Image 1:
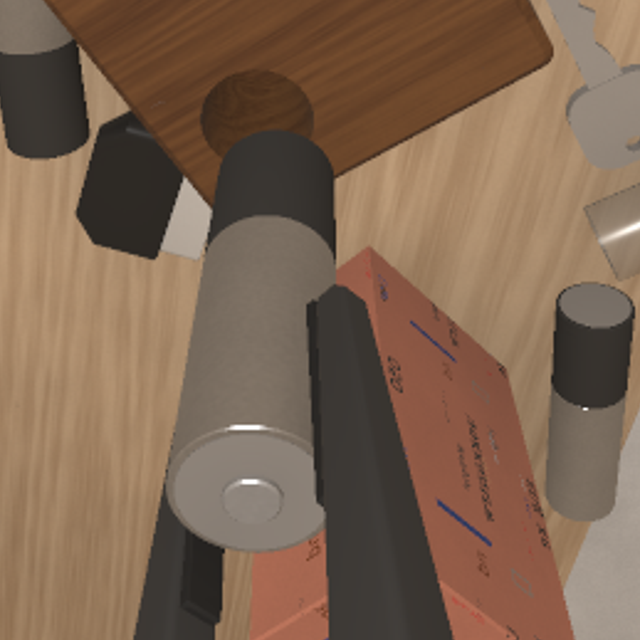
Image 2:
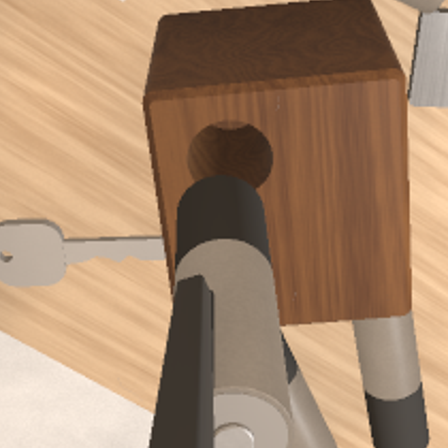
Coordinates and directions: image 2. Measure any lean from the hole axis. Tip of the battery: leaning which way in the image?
Left
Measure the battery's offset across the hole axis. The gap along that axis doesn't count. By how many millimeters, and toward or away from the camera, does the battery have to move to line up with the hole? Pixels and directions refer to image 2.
3 mm toward the camera.
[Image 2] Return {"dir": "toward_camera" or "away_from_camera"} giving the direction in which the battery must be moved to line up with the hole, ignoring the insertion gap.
{"dir": "toward_camera"}
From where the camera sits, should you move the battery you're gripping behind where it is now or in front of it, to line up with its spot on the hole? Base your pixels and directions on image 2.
In front
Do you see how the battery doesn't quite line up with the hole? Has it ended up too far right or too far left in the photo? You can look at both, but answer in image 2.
It's ended up too far left.
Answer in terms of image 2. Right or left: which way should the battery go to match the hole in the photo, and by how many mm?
Right, 2 mm
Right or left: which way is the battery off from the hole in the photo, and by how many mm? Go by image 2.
Left, 2 mm
